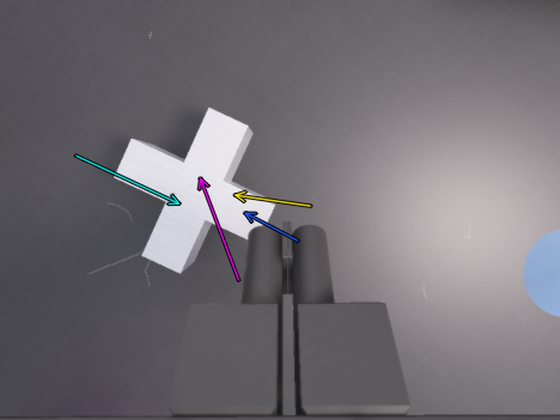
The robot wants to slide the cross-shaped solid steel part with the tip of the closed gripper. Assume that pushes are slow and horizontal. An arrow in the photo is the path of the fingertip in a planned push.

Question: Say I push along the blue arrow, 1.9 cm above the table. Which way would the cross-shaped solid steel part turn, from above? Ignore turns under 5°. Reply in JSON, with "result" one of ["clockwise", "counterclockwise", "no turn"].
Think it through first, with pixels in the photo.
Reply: The push goes from [297, 240] to [245, 213].
In the photo, it goes mostly left.
The center of mass is at [201, 190].
The push's line passes through the center of mass.
Pushing left, through the center of mass, slides it with almost no turn.
Answer: {"result": "no turn"}
